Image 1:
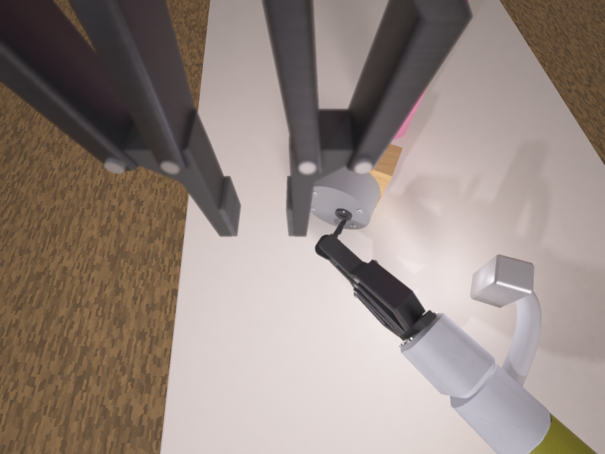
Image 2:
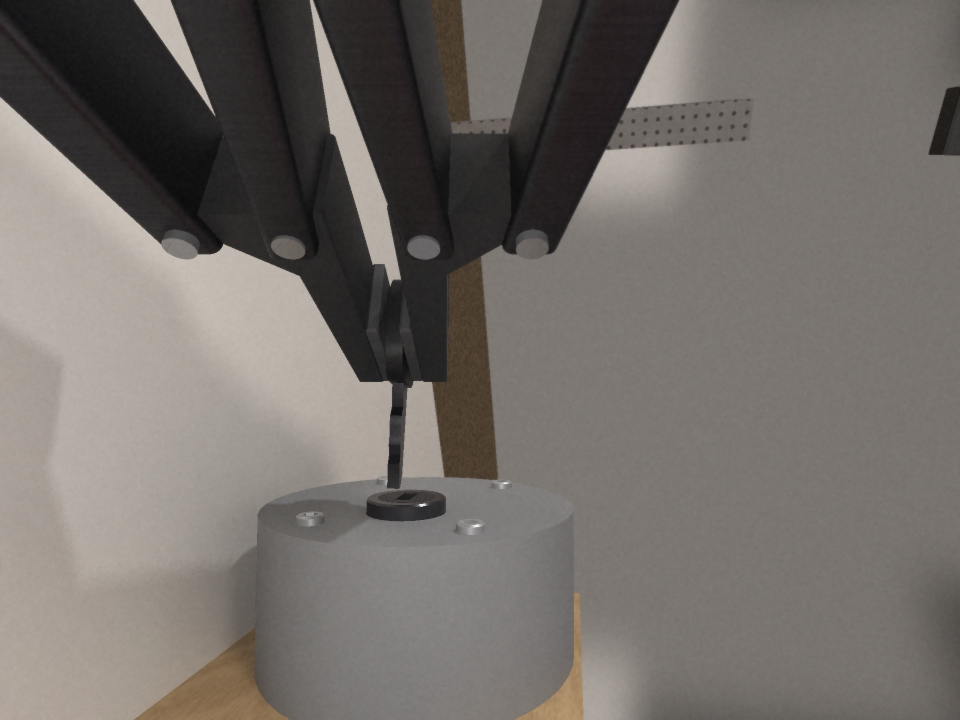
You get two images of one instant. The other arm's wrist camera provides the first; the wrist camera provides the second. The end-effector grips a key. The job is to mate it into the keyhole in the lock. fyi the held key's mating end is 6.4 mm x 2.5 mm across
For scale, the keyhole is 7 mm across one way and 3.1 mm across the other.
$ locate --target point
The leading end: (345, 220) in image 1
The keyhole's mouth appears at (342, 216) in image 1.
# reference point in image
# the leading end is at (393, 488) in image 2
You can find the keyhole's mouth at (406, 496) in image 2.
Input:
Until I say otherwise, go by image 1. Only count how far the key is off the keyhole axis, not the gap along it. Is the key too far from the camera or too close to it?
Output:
Too far from the camera, by 1.5 mm.

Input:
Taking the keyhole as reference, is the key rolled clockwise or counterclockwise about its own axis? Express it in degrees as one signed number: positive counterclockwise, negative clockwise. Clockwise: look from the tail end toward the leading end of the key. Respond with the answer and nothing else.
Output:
10

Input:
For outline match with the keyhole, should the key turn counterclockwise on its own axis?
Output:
no

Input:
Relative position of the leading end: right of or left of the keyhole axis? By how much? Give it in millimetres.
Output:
right, 4.2 mm
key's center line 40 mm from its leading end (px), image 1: (324, 252)
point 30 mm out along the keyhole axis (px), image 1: (331, 242)
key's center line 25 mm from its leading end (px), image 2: (400, 372)
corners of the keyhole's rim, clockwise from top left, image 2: (394, 499), (404, 493), (418, 493), (408, 500)
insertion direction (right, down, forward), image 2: [0.00, 1.00, -0.04]
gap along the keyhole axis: 2.5 mm
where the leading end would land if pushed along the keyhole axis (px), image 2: (393, 500)
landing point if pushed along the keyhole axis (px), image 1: (346, 218)

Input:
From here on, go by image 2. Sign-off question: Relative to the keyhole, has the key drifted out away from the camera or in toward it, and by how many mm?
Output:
In toward the camera, 3.5 mm

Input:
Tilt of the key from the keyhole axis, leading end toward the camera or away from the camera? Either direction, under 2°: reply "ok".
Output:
toward

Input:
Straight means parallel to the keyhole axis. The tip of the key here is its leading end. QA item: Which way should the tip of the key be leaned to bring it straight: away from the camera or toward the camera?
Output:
The tip should be leaned 8° away from the camera.

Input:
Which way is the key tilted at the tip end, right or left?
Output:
Left
